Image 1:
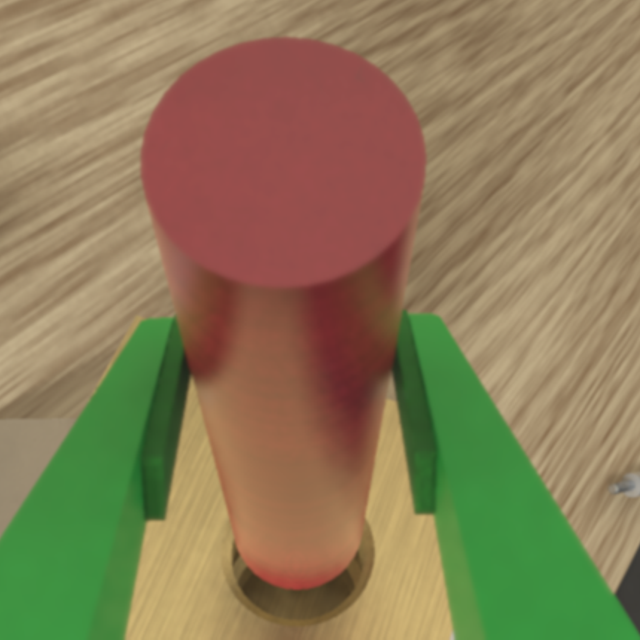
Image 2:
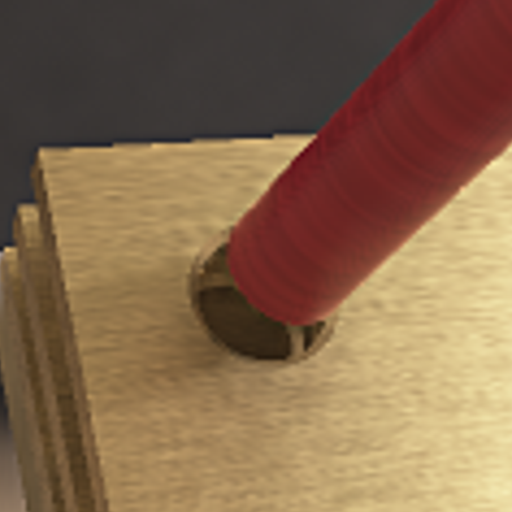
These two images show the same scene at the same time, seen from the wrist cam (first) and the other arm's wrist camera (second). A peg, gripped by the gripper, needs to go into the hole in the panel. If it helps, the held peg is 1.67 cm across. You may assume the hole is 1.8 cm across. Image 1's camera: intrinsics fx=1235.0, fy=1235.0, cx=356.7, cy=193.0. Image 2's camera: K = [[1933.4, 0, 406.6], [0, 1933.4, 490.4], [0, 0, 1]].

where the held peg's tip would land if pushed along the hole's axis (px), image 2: [267, 294]
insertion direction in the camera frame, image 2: [-0.33, 0.31, 0.89]
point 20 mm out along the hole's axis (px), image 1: [301, 482]
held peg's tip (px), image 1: [298, 521]
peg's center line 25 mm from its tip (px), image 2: [381, 168]

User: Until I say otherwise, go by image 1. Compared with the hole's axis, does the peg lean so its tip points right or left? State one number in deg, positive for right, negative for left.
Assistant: 1
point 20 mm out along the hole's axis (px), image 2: [308, 229]
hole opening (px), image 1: [298, 550]
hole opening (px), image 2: [265, 294]
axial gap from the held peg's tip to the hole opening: 9 mm
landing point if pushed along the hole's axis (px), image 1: [296, 551]
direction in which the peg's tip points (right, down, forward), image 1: [-0.03, 0.46, 0.89]
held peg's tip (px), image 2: [286, 266]
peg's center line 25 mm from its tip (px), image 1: [296, 471]

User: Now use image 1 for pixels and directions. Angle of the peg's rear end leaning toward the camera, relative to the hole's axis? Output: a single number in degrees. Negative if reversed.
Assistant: 12

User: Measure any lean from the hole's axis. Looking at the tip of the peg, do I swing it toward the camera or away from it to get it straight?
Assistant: Toward
